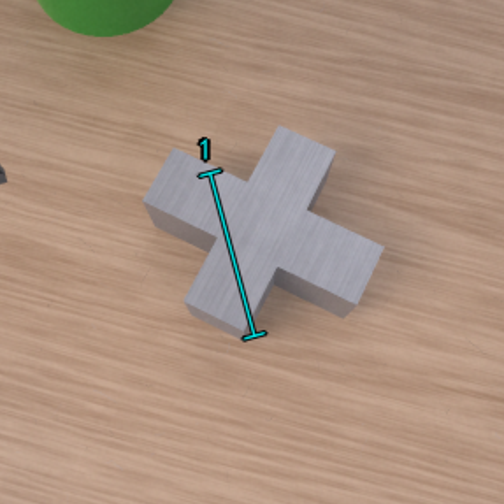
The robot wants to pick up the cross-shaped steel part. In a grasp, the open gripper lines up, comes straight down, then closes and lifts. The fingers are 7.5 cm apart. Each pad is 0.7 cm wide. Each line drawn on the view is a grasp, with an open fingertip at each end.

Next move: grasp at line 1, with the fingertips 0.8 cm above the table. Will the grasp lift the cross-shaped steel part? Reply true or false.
true
